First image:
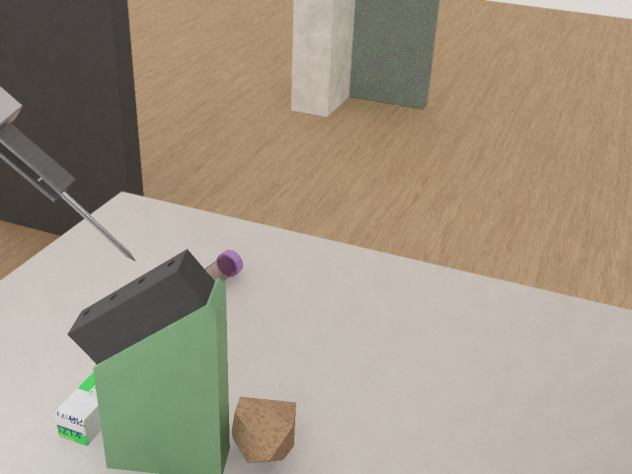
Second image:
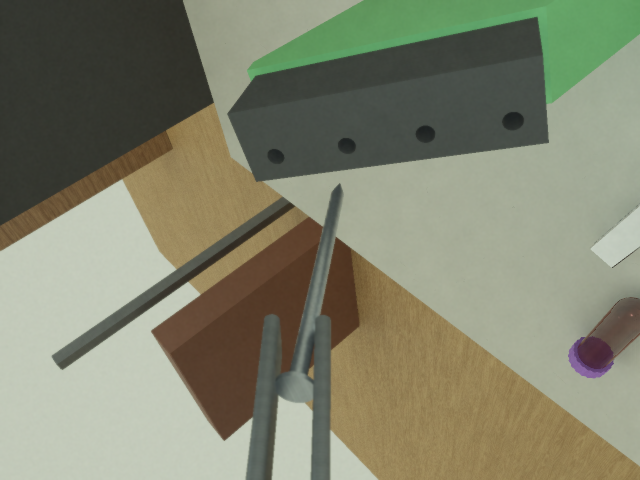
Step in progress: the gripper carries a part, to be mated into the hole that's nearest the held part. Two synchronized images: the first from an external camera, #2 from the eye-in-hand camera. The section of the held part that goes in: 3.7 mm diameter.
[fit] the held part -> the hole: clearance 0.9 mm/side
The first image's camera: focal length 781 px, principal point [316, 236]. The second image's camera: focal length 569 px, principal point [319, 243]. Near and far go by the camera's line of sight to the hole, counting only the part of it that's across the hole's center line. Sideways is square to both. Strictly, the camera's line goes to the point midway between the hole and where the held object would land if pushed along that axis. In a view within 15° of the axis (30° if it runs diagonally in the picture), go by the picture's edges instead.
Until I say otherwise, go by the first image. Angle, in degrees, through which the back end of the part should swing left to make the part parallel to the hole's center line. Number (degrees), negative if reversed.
-5.1
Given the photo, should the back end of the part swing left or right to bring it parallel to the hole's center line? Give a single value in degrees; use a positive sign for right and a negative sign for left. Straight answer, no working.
+5.1
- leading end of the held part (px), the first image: [135, 261]
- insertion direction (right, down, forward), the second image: [0.23, -0.64, 0.73]
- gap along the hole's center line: 10.5 mm
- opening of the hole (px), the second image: [346, 146]
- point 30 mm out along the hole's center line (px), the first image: [108, 243]
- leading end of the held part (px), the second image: [339, 184]
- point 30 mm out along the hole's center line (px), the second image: [323, 206]
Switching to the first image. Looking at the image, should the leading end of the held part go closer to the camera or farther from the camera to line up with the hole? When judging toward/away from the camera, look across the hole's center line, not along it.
closer
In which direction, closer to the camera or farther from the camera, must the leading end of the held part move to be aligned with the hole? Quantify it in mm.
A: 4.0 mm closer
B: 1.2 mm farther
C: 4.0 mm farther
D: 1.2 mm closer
A
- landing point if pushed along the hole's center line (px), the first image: [146, 273]
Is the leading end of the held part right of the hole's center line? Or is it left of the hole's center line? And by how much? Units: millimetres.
right, 4.8 mm
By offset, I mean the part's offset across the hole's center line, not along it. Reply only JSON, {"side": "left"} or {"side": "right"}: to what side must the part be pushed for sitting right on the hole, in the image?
{"side": "left"}
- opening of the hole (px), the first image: [141, 280]
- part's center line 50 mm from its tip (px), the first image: [71, 202]
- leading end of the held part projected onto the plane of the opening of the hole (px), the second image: [347, 164]
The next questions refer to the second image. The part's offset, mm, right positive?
1.9 mm
